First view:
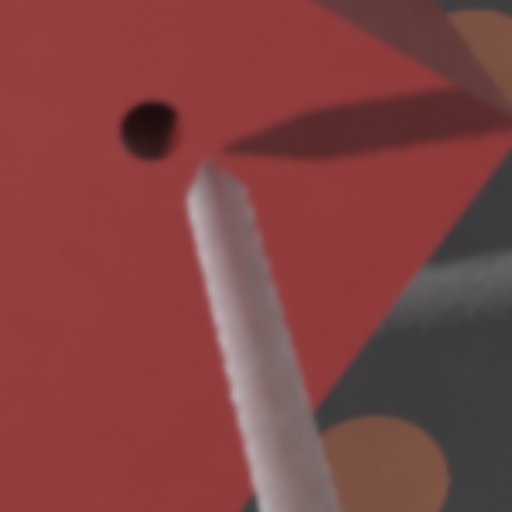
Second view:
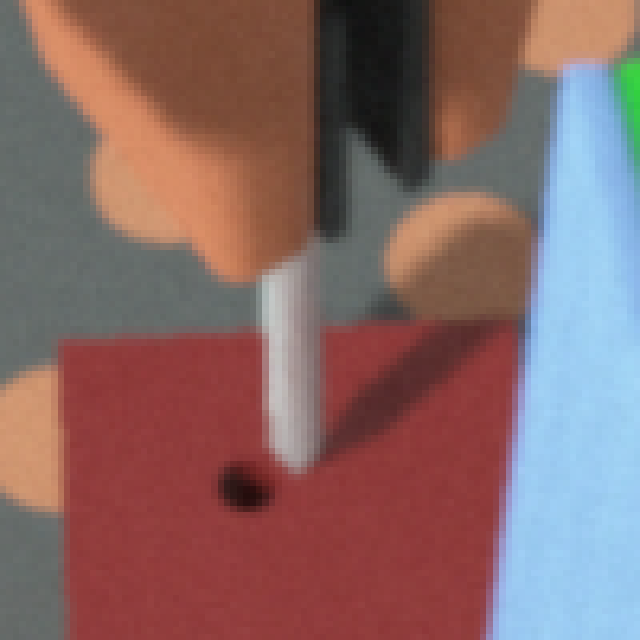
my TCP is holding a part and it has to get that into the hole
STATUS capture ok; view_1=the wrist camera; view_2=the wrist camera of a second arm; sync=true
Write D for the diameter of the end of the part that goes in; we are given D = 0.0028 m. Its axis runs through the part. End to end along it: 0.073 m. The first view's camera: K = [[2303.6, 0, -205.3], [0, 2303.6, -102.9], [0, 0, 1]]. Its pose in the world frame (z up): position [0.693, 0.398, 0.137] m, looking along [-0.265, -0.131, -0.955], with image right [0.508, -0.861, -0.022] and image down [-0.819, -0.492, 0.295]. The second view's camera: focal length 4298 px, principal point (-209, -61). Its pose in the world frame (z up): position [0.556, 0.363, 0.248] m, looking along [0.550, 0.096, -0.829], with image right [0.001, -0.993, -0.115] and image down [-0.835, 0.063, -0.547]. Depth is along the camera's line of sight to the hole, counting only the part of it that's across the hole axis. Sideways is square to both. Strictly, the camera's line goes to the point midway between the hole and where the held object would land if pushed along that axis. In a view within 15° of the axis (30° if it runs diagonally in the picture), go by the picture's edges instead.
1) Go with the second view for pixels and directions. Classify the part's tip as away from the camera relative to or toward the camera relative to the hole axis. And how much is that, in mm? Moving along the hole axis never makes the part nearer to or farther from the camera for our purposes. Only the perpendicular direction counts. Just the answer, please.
0 mm
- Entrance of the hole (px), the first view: (152, 131)
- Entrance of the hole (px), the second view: (246, 485)
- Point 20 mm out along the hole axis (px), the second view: (236, 313)
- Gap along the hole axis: 1 mm
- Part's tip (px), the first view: (207, 161)

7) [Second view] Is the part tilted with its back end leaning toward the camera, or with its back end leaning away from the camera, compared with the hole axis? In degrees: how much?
Toward, 3°

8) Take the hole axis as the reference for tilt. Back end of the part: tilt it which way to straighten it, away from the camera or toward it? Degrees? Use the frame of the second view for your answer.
Away from the camera, 3°

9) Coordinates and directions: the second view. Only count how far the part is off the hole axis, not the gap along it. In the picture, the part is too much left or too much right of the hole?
Too much right

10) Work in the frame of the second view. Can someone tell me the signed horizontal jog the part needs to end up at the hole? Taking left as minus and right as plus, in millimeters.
-3 mm
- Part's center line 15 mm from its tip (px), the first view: (249, 318)
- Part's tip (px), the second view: (298, 469)
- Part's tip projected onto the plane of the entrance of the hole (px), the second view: (298, 477)
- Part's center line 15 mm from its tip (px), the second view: (295, 356)
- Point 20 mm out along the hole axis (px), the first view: (213, 322)
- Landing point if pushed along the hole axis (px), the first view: (204, 153)
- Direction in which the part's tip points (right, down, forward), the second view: [0.11, 0.50, 0.86]

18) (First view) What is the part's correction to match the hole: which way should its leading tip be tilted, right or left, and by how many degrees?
Left, 2 degrees

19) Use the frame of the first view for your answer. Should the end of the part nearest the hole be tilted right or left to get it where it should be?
left
